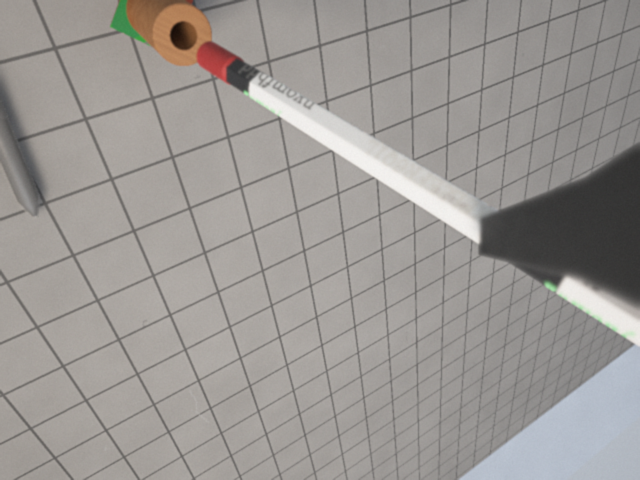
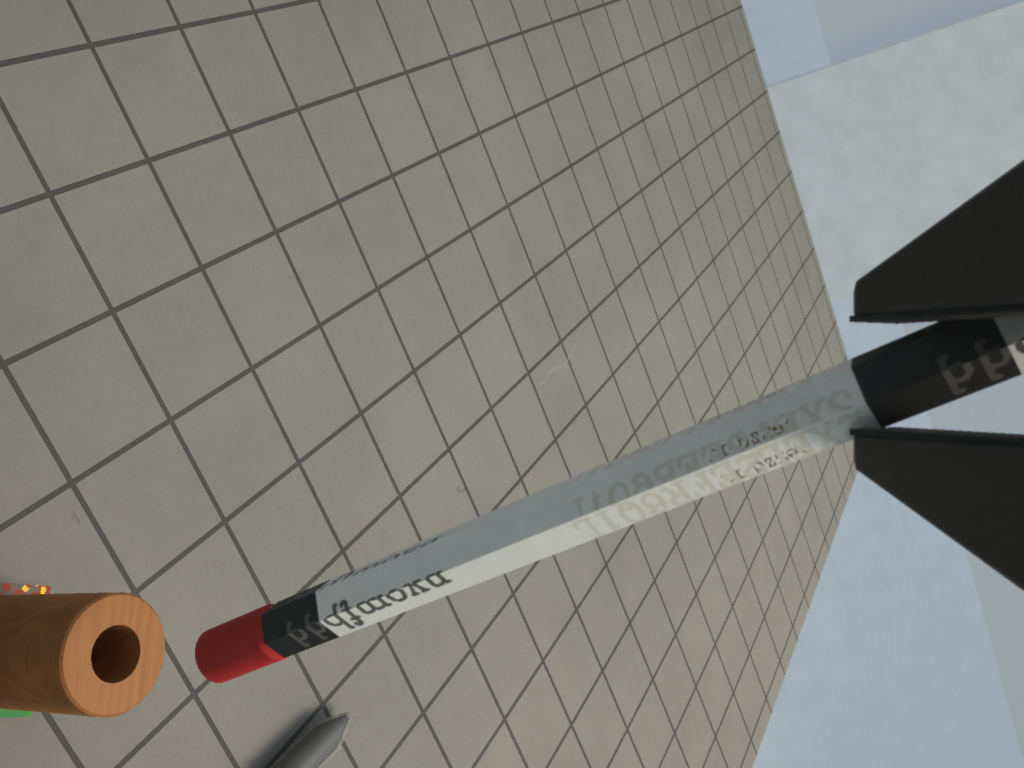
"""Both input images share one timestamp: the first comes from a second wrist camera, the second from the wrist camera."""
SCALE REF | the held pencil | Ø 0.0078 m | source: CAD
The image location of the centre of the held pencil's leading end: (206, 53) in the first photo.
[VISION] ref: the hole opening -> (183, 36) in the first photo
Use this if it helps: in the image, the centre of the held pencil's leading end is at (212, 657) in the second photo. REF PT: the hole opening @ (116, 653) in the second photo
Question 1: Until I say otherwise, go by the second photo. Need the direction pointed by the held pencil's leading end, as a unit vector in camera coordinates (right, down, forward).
[-0.80, 0.40, 0.44]
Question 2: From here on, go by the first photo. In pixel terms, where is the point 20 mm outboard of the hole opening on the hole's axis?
(204, 52)
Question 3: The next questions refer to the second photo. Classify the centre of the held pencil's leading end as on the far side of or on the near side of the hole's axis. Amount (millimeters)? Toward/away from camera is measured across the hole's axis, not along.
0.0 mm
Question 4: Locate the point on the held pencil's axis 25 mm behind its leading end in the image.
(337, 606)
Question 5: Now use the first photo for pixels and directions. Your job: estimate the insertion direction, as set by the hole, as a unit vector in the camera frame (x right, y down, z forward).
[-0.48, -0.52, 0.71]
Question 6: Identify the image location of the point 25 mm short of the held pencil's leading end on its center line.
(260, 87)
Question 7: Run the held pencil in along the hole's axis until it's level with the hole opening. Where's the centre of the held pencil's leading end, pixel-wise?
(183, 35)
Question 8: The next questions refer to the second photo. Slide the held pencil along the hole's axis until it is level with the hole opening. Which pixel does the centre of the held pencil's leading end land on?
(116, 654)
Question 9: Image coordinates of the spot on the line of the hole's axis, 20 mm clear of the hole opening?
(202, 656)
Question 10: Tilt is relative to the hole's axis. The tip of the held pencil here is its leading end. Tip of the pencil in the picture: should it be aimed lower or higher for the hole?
higher
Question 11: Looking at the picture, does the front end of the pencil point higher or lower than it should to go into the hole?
lower
